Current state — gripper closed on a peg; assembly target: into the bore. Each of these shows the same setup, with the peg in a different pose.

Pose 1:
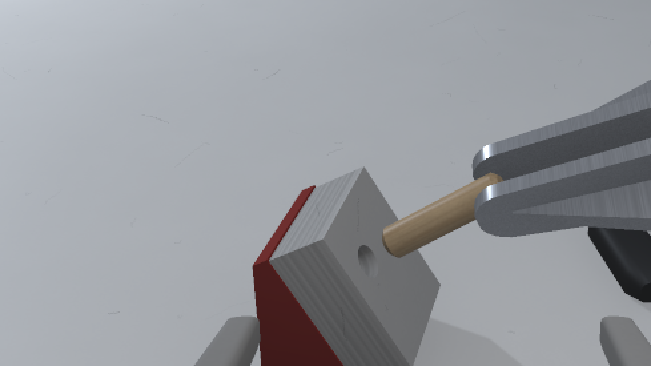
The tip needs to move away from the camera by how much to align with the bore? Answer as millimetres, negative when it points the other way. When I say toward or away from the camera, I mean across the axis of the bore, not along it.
+2
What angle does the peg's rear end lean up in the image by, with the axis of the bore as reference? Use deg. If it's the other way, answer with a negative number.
+5.6
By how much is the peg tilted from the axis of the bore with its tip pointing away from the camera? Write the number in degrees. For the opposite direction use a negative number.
-5.4
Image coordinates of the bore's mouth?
(368, 261)
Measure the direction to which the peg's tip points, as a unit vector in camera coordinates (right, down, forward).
[-0.84, 0.45, 0.31]

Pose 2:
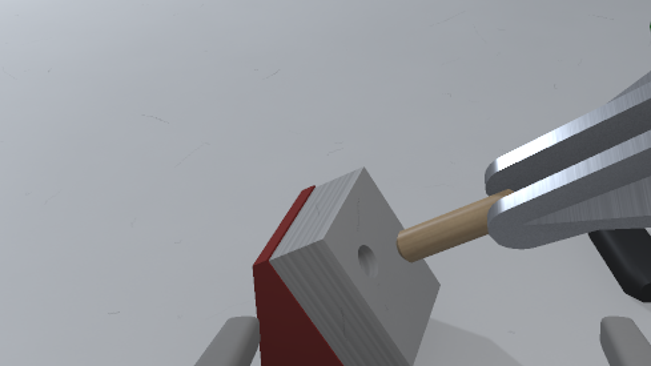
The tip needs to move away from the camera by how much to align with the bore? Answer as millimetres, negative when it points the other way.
0
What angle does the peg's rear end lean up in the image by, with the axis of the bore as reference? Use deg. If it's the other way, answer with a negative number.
0.0
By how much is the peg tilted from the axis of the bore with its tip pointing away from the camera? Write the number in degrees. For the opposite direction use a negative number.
0.0
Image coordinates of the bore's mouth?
(368, 261)
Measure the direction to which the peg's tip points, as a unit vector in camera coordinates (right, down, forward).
[-0.84, 0.35, 0.41]

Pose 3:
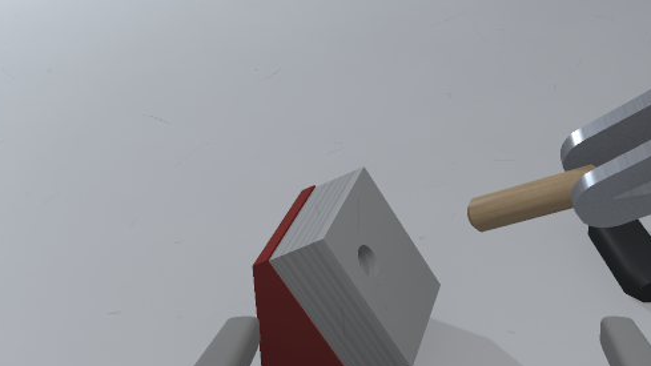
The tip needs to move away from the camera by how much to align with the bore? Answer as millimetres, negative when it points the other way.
+1
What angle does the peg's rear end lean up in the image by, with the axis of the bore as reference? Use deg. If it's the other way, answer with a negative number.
-5.1
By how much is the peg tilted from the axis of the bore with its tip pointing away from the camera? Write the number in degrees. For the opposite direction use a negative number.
+4.6
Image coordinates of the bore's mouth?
(368, 261)
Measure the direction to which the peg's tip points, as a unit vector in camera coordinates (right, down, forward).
[-0.84, 0.26, 0.48]

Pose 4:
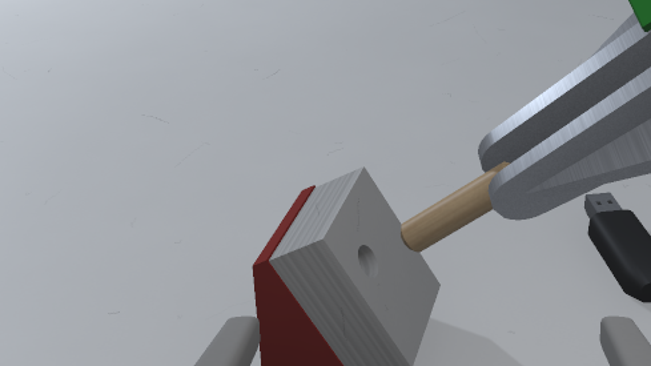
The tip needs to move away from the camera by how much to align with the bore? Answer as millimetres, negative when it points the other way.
+1
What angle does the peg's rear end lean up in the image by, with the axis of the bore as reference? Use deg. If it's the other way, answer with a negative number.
+8.9
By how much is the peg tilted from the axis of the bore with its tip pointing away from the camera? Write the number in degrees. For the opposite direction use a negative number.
-1.6
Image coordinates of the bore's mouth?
(368, 261)
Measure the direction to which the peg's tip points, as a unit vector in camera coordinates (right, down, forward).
[-0.79, 0.49, 0.37]

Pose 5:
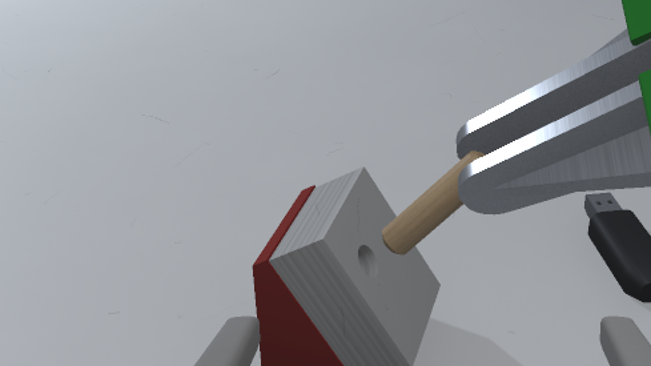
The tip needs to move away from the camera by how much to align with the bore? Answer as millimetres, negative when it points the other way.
+2
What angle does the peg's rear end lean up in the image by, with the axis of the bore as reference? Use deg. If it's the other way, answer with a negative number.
+18.0
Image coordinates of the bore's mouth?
(368, 261)
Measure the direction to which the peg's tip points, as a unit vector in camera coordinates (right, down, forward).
[-0.70, 0.62, 0.36]

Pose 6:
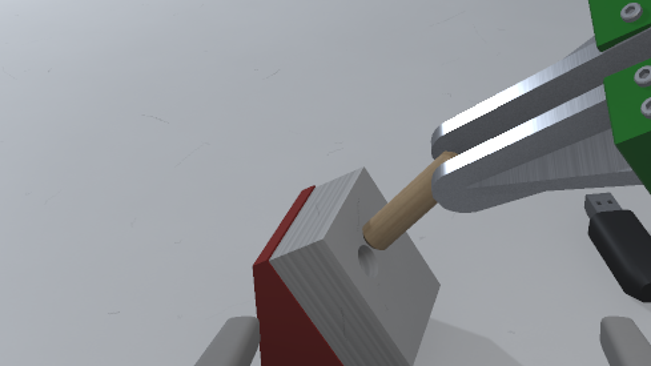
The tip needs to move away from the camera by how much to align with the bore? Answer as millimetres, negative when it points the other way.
-3
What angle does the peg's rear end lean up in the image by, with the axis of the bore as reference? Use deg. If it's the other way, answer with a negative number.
+17.7
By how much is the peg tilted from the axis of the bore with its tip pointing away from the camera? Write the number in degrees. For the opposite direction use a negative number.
+3.6
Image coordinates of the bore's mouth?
(368, 261)
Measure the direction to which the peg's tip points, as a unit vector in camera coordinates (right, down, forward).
[-0.67, 0.61, 0.43]

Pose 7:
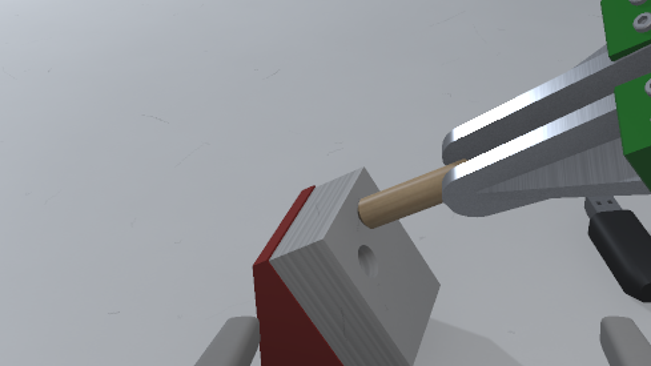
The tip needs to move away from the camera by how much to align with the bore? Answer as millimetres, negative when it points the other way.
-4
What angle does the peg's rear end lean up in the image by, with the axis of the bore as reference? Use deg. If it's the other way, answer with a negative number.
-1.2
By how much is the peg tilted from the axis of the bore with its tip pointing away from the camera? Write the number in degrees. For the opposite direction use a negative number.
+1.1
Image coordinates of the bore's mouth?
(368, 261)
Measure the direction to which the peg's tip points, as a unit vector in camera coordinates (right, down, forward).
[-0.84, 0.33, 0.43]

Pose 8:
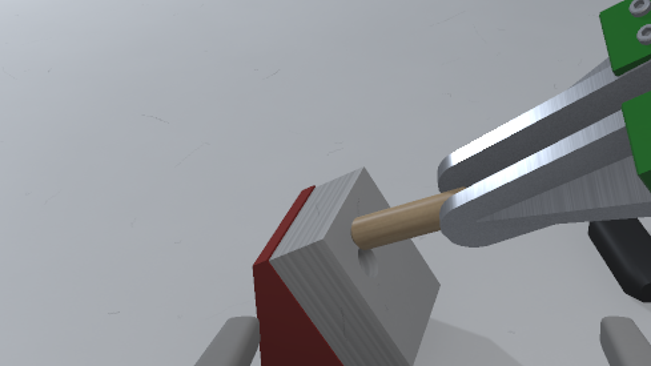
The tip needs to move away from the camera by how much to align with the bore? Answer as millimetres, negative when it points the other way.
+6
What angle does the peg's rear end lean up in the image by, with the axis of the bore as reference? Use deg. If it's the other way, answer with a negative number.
-5.3
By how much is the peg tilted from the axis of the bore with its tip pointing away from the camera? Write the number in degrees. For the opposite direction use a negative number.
+4.9
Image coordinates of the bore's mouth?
(368, 261)
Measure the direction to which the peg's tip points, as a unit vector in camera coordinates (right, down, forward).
[-0.84, 0.25, 0.49]
